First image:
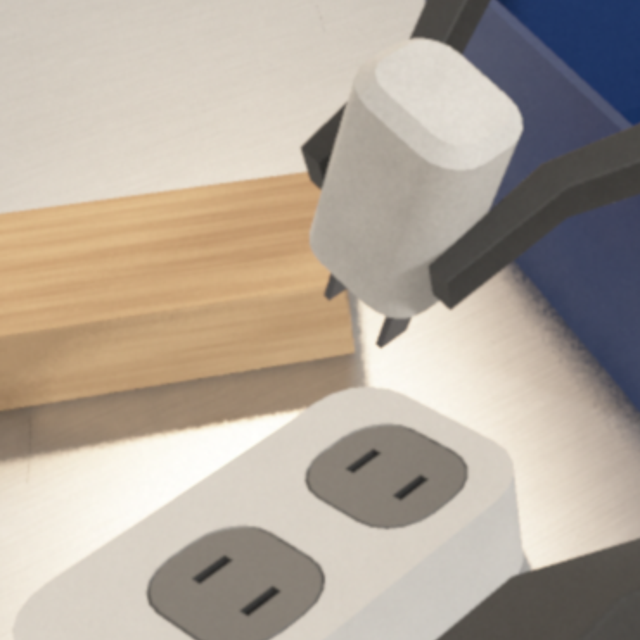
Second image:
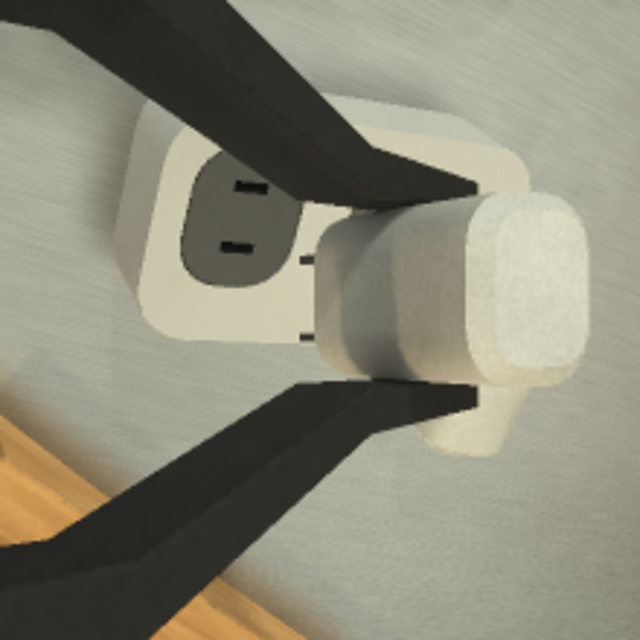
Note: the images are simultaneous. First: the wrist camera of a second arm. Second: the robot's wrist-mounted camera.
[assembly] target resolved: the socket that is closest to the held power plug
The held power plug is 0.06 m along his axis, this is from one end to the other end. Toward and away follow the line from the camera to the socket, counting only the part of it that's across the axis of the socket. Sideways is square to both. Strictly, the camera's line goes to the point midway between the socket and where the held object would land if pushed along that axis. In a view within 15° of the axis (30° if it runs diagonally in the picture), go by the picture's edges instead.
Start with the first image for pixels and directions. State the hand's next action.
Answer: Tilt the held power plug's rear end 16° left and 23° farther from the camera, pivoting on its leading end. Twist it 2° clockwise, as seen from its rear end. Move the held power plug 0.8 mm left and 0.5 mm farther from the camera. Then guide it straight in.
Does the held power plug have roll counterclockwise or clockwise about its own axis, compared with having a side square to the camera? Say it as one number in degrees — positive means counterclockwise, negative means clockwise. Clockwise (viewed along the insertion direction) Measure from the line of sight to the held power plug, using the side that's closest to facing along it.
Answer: -30
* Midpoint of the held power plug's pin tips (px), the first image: (364, 314)
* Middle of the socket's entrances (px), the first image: (386, 474)
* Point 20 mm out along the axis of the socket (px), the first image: (372, 390)
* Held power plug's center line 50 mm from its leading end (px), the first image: (428, 133)
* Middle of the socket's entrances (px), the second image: (244, 218)
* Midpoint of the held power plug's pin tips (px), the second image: (315, 299)
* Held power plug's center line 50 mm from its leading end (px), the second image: (495, 290)
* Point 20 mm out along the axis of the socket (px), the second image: (280, 261)
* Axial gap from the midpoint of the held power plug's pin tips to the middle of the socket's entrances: 37.1 mm
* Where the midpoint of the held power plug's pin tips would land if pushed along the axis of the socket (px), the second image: (243, 213)
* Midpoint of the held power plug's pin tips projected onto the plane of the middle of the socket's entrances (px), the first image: (391, 475)
